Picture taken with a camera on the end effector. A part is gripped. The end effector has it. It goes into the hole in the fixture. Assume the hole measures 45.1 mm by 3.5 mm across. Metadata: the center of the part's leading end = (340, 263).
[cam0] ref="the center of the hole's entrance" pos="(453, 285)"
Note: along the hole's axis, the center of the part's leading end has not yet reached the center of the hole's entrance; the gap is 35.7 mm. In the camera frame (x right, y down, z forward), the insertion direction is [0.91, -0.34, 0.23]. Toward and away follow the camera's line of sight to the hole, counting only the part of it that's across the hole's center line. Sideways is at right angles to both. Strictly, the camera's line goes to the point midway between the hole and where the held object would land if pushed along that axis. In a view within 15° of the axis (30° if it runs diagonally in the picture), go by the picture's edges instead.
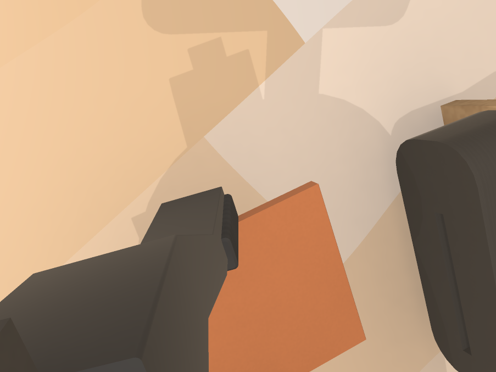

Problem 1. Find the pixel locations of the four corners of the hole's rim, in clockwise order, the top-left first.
(434, 211), (443, 214), (471, 355), (462, 350)

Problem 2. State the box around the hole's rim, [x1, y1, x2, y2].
[434, 211, 471, 355]

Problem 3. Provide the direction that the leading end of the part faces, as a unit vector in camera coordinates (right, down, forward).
[0.89, -0.41, 0.21]

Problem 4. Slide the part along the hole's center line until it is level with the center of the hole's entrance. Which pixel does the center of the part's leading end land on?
(457, 212)

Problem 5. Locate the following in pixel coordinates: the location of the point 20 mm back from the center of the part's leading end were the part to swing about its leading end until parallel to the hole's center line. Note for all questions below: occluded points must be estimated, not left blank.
(267, 295)

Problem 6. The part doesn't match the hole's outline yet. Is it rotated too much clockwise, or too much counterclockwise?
It's rotated too much clockwise.

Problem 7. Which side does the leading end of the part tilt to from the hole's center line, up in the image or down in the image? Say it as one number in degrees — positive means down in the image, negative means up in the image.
-4

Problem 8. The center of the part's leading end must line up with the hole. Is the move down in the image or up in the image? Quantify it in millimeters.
16.9 mm down

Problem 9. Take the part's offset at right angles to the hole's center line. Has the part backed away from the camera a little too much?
No

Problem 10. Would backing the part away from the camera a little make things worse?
No

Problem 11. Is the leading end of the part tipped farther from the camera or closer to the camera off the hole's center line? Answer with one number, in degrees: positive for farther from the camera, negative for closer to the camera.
-2

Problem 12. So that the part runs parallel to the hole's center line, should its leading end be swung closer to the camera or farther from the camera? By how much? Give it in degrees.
2° farther
